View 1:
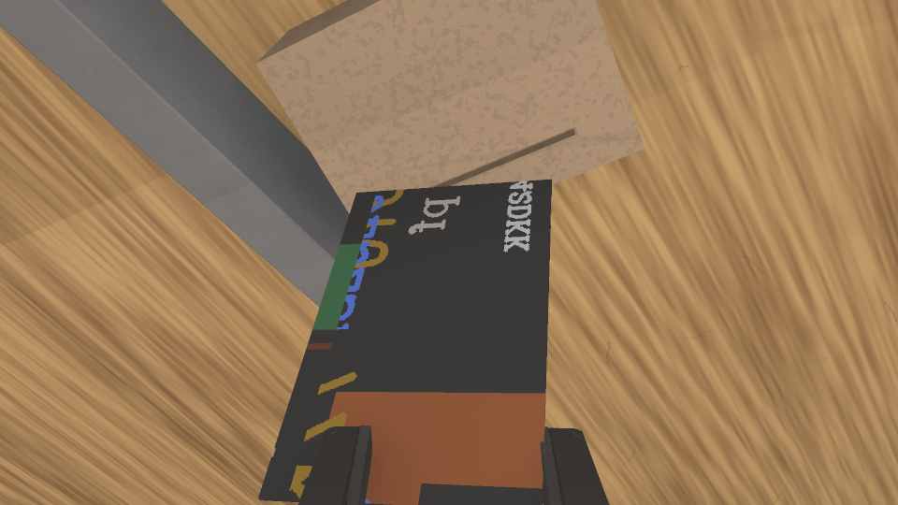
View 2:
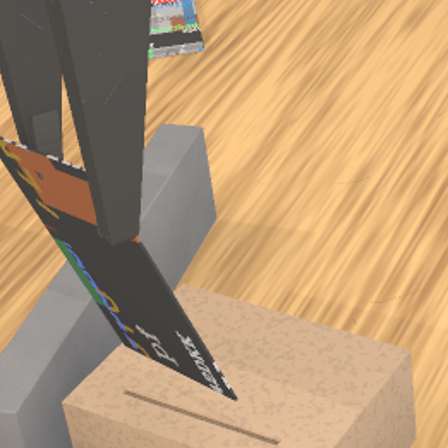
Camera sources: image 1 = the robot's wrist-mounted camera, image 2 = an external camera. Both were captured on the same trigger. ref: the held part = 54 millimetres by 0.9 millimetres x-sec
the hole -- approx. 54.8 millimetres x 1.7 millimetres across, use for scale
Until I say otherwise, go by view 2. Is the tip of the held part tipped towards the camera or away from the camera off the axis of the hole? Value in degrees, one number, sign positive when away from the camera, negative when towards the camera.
2

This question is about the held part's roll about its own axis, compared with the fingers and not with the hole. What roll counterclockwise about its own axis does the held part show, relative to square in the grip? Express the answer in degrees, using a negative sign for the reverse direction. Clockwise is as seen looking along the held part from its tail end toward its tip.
12

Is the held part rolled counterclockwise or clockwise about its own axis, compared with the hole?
Clockwise

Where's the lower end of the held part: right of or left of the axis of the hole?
Left

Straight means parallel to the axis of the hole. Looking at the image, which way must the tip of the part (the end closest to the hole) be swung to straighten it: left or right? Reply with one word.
left

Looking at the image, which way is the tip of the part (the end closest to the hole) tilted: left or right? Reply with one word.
right

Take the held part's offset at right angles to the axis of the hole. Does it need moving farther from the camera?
No.

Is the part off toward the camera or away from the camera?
away from the camera

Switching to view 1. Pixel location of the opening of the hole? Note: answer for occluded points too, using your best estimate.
[482, 170]

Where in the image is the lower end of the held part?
[450, 186]

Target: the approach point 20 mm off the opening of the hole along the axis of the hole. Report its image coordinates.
[483, 203]

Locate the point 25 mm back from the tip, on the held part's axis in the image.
[438, 256]

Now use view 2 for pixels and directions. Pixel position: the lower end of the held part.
[179, 371]

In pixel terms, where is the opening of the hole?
[199, 415]

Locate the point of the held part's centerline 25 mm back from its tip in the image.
[142, 313]

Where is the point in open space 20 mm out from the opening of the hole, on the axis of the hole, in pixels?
[189, 363]

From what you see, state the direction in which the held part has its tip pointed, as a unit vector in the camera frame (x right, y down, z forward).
[0.33, 0.68, 0.65]

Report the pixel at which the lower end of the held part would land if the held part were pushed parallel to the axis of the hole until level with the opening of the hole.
[184, 400]

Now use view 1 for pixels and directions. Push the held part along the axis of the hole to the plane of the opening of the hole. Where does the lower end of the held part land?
[452, 169]

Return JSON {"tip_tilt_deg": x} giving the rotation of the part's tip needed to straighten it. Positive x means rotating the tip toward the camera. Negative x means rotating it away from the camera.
{"tip_tilt_deg": -16}

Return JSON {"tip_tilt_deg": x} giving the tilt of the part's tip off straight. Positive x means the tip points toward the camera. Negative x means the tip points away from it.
{"tip_tilt_deg": 16}

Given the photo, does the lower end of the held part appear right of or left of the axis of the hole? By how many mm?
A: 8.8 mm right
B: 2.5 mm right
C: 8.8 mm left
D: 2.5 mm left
C

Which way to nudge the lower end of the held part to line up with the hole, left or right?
Right
